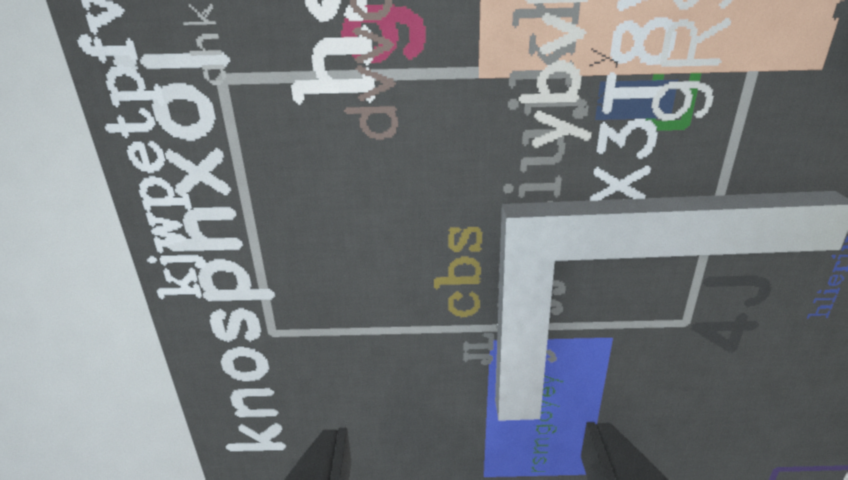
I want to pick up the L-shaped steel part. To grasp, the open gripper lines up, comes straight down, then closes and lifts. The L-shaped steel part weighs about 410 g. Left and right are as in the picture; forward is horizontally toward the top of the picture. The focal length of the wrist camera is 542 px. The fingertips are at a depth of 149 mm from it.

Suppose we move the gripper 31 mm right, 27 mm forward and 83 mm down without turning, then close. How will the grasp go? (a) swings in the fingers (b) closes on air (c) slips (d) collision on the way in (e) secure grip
d

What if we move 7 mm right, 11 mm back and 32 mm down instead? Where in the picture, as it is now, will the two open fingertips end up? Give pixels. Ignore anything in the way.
[384, 390] and [574, 385]

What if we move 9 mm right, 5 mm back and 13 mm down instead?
[386, 420] and [600, 415]
